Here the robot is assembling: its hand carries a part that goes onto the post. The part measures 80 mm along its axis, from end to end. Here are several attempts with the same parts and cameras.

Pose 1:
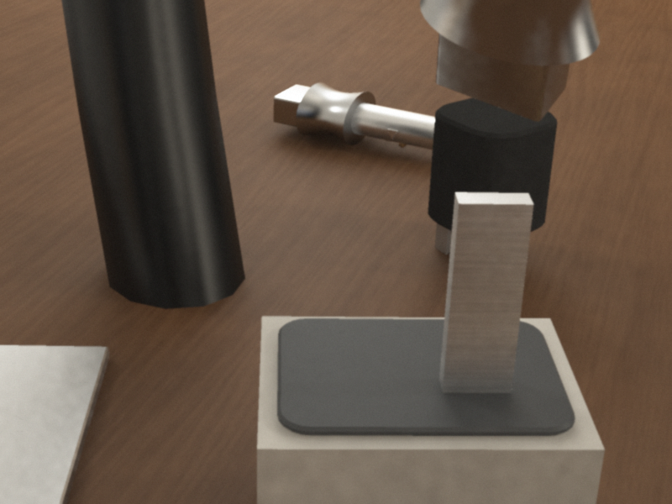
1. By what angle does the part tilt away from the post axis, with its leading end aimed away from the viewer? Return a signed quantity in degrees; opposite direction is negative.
21
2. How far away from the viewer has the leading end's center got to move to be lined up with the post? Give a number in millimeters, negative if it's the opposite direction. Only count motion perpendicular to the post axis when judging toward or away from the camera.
3.4
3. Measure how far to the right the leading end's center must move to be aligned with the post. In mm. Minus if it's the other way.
1.0
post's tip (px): (494, 198)
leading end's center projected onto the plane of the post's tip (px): (488, 204)

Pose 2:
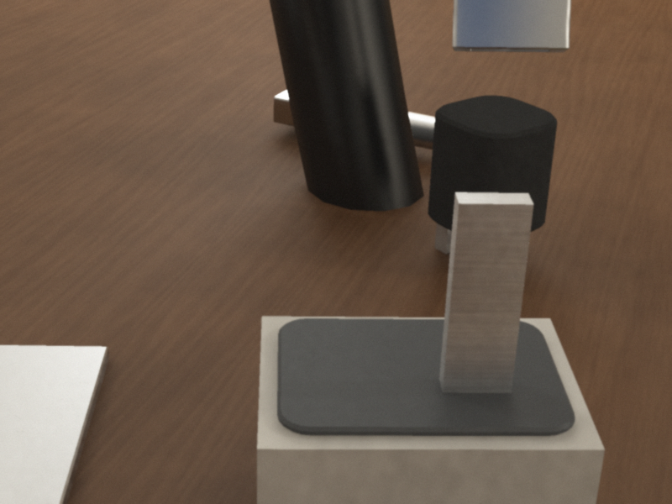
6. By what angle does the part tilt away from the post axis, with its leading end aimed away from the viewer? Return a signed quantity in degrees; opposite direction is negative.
-19
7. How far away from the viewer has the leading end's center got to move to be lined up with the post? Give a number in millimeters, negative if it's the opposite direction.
-4.8
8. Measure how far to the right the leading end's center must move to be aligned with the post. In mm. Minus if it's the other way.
-0.1
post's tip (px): (494, 198)
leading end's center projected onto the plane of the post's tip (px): (495, 189)

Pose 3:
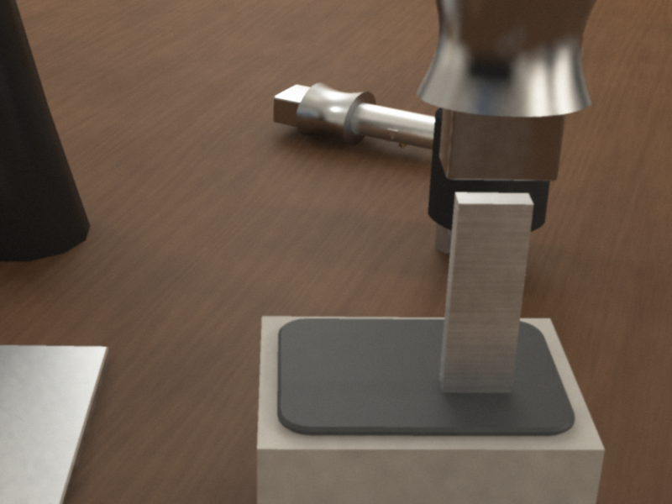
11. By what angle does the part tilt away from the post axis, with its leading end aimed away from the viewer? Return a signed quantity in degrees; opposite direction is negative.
0
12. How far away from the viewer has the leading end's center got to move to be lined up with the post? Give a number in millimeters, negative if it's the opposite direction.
0.0
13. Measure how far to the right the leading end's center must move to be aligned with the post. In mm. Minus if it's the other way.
0.0
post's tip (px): (494, 198)
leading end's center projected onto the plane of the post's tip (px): (494, 198)

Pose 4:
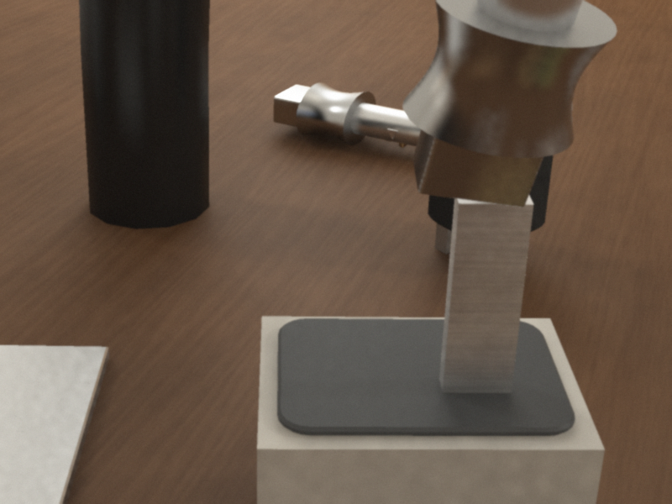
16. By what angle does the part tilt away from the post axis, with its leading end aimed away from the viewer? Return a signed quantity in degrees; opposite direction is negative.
12
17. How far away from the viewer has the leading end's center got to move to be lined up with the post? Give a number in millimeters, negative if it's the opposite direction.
1.1
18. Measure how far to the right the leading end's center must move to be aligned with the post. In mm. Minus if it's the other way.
5.6
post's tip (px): (494, 198)
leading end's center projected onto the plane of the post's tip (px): (466, 198)

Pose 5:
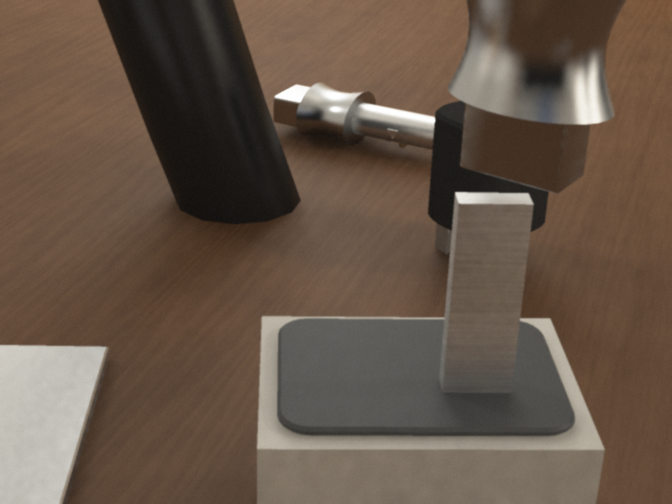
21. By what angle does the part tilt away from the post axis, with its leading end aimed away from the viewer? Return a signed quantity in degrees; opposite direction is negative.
0
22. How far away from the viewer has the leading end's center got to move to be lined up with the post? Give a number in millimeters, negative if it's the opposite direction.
-1.4
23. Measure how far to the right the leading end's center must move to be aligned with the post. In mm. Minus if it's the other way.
-4.9
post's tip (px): (494, 198)
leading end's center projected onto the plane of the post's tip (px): (518, 198)

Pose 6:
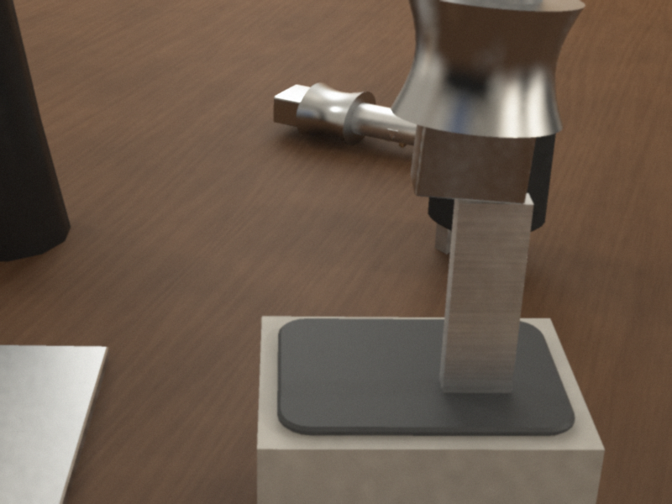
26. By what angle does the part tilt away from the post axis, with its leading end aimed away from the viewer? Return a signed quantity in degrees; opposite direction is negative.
-3
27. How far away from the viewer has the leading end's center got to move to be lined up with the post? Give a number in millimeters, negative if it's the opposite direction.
1.2
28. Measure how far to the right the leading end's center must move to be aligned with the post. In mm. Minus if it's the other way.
5.8
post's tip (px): (494, 198)
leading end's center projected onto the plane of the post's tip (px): (465, 198)

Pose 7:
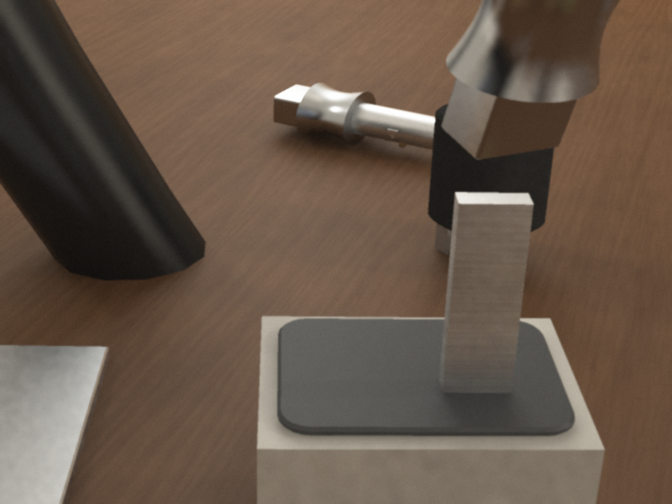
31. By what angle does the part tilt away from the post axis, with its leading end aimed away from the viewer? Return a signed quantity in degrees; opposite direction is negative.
8
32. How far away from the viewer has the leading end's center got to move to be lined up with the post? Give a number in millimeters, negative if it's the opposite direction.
-0.1
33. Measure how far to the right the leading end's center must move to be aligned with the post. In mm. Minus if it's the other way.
0.0
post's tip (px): (494, 198)
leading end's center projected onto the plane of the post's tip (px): (494, 198)

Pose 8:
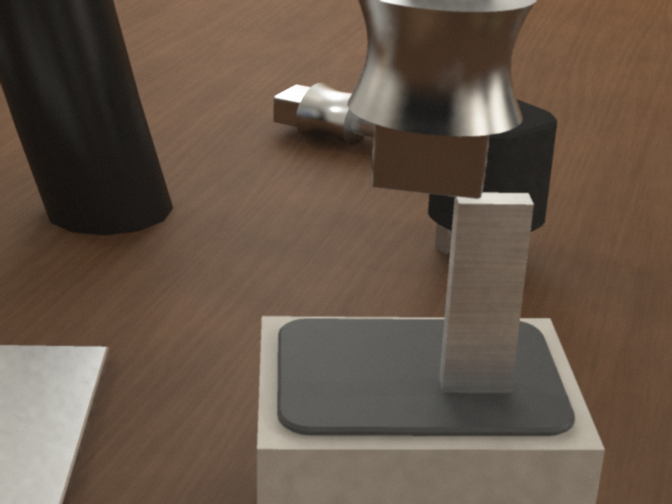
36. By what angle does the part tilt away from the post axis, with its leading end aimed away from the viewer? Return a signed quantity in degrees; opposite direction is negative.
4
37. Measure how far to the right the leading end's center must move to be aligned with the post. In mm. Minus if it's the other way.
13.7
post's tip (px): (494, 198)
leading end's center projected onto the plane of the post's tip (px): (427, 196)
